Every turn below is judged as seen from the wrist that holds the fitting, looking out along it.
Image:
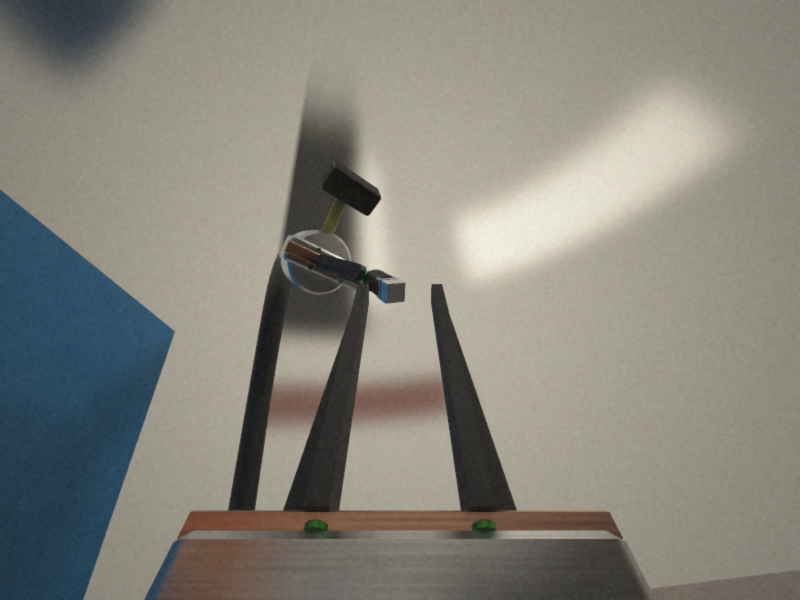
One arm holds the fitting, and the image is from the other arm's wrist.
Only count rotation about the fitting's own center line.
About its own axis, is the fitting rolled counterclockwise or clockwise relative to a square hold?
clockwise
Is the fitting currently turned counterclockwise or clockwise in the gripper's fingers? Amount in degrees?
clockwise, 28°
